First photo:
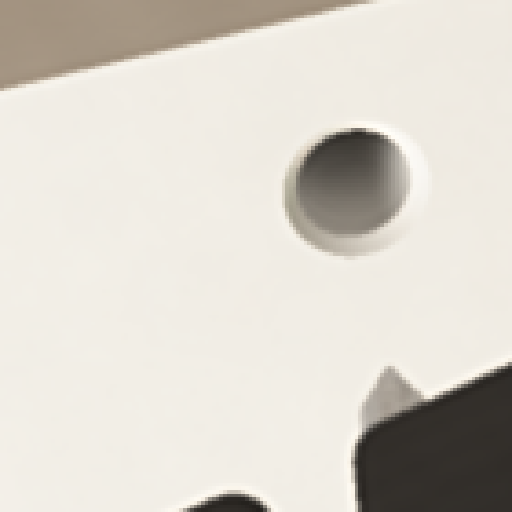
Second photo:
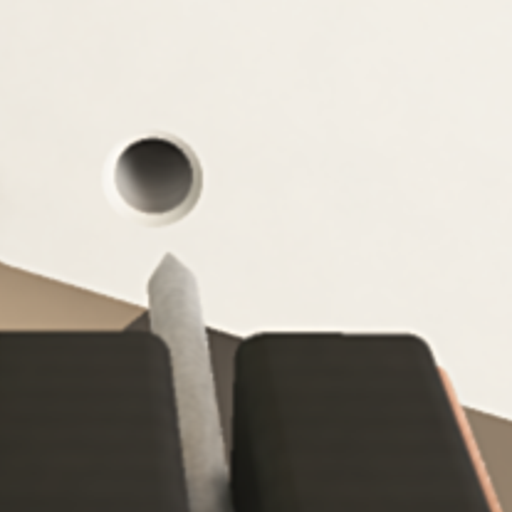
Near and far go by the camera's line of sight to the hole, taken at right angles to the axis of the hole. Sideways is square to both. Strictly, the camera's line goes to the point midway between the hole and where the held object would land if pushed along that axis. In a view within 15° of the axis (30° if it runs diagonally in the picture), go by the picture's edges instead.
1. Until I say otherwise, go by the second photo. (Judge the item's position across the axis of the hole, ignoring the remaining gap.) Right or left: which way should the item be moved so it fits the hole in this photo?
left
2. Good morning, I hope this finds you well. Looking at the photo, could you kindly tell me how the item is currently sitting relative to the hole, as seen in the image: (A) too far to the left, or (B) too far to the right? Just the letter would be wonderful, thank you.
B
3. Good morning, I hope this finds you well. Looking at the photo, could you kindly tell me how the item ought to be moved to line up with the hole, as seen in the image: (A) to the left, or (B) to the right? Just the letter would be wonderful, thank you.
A
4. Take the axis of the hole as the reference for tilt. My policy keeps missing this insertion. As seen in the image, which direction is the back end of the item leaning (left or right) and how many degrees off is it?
Right, 7 degrees
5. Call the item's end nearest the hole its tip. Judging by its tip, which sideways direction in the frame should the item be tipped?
Right
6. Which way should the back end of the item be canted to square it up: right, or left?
It should be canted left.
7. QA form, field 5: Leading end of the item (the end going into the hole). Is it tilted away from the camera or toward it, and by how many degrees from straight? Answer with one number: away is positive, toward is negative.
-5°
